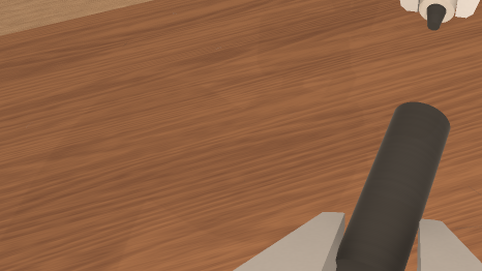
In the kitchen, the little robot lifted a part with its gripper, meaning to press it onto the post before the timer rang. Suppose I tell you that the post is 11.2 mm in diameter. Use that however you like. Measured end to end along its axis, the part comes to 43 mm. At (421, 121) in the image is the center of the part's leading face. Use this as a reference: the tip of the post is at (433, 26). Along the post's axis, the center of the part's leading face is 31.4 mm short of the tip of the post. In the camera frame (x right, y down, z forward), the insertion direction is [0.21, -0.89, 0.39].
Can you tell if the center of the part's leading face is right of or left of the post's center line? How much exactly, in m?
0.0019 m right
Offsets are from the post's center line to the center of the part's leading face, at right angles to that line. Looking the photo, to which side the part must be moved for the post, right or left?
Left
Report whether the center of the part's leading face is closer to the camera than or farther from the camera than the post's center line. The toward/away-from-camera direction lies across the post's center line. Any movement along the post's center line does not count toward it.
Closer
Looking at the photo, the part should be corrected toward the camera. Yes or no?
No
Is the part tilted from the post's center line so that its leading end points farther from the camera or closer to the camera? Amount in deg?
9° farther
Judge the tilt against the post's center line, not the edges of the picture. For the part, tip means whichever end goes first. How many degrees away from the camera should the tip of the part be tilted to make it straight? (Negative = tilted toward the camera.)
-9°
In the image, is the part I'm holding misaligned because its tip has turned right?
Yes
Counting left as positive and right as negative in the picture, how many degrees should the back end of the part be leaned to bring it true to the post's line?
-7°
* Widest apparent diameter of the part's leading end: 59 px
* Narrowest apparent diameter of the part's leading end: 36 px
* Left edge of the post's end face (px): (427, 25)
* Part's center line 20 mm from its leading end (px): (397, 187)
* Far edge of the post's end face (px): (432, 30)
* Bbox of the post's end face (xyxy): [427, 22, 439, 30]
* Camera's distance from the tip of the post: 14.4 cm
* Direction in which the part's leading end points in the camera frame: [0.33, -0.79, 0.51]
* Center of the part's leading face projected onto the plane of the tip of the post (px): (441, 22)
